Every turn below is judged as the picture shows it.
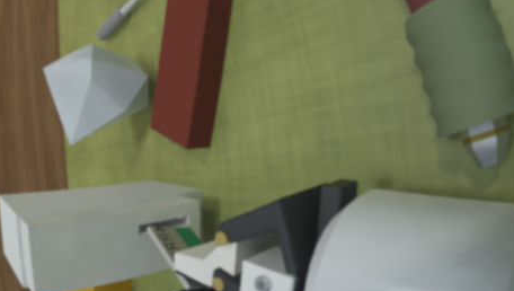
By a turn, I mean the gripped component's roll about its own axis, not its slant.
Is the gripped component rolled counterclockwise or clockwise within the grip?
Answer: Clockwise

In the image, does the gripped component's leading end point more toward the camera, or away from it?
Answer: Away
